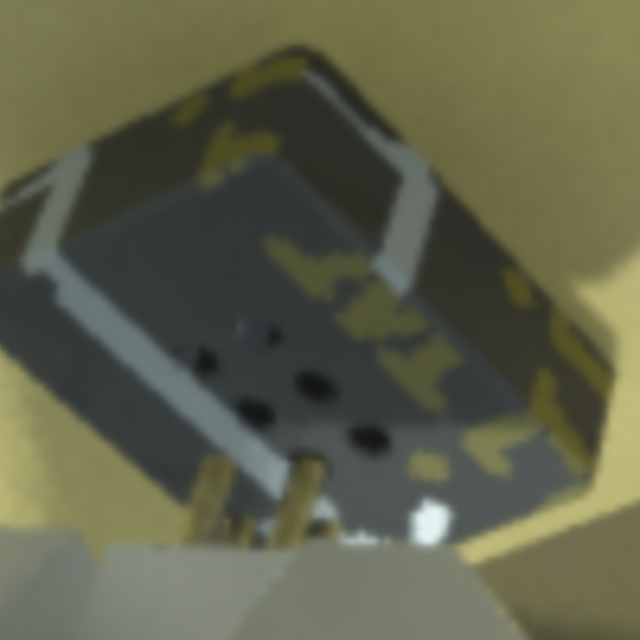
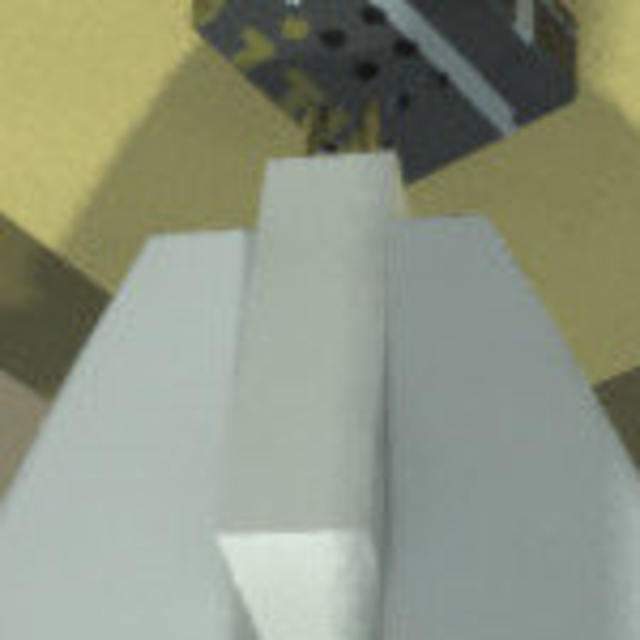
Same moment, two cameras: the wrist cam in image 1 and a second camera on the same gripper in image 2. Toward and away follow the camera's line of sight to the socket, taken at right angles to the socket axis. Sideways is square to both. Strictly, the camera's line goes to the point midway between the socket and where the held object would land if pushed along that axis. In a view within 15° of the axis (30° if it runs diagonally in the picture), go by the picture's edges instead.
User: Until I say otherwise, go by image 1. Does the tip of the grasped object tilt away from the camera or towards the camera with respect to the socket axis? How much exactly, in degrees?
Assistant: 0°
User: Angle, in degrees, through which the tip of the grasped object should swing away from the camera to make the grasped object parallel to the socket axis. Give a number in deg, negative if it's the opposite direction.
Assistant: 0
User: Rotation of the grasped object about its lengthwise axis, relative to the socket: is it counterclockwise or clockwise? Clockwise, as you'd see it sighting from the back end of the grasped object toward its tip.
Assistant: clockwise
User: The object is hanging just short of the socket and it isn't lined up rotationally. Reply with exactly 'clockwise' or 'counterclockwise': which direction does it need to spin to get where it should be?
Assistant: counterclockwise
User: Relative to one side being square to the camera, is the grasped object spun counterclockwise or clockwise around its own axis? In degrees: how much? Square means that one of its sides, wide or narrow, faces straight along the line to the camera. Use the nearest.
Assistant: counterclockwise, 23°
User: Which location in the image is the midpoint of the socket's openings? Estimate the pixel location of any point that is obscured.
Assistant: [283, 403]
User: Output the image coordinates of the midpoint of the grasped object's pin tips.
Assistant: [284, 526]
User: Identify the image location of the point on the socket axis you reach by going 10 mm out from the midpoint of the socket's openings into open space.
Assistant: [229, 575]
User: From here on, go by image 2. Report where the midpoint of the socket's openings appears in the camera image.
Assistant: [385, 61]
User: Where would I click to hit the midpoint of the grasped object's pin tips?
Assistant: [353, 147]
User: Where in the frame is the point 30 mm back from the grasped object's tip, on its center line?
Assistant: [317, 532]
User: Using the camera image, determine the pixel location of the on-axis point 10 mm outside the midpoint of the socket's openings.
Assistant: [377, 166]
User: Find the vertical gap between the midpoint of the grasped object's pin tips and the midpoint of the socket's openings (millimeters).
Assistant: 7.6 mm
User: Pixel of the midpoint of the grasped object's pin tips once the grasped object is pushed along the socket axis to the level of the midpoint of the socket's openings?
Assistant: [360, 68]
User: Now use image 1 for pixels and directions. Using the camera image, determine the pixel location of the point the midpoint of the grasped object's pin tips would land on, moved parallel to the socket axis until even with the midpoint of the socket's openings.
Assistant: [323, 397]
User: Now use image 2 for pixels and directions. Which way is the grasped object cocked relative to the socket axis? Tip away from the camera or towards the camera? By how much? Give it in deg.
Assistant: 0°
